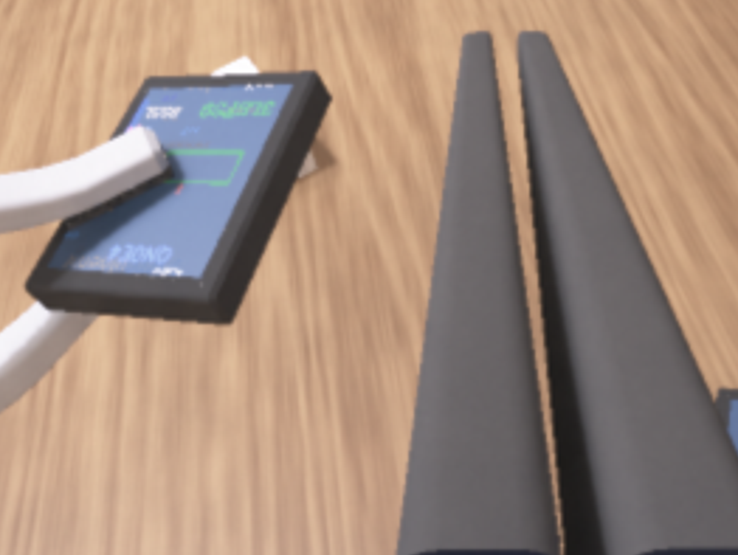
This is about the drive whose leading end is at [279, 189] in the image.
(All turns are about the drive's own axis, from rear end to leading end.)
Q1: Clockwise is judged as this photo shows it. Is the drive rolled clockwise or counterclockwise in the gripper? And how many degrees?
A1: Counterclockwise, 10 degrees
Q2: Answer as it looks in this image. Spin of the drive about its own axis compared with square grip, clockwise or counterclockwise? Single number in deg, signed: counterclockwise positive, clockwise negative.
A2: 10
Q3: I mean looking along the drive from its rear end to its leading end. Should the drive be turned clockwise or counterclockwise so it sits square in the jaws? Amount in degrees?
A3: Counterclockwise, 10 degrees
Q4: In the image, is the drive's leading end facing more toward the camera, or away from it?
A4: Toward
